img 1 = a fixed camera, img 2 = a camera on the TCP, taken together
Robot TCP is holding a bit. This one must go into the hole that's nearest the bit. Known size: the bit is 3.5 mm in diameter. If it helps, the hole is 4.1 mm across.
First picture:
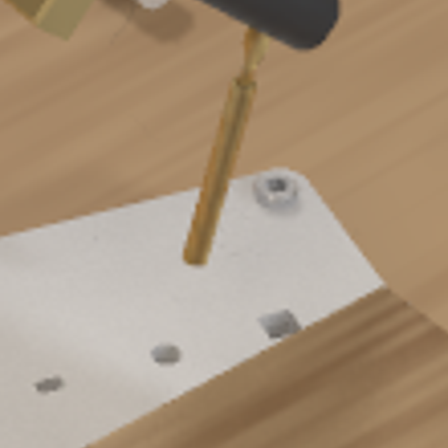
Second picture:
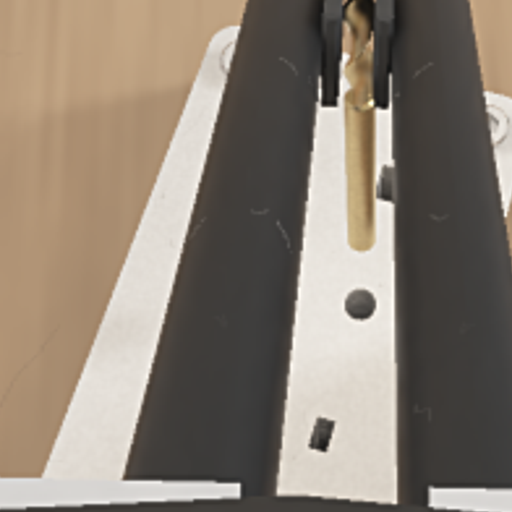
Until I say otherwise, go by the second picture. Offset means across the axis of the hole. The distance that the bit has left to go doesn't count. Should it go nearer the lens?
Yes
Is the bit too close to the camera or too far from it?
Too far
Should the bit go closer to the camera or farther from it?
Closer
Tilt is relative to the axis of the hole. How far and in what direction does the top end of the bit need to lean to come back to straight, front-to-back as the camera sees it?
17° toward the camera
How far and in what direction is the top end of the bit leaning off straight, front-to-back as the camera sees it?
17° away from the camera
